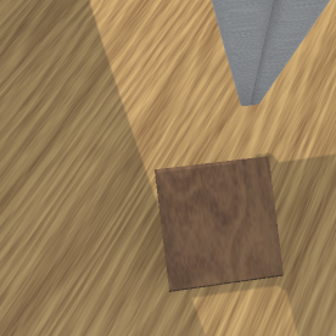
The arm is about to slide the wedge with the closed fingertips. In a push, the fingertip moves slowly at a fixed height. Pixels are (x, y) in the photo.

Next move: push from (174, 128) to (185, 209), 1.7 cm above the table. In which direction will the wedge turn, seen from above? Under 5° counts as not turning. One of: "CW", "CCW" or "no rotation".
CCW
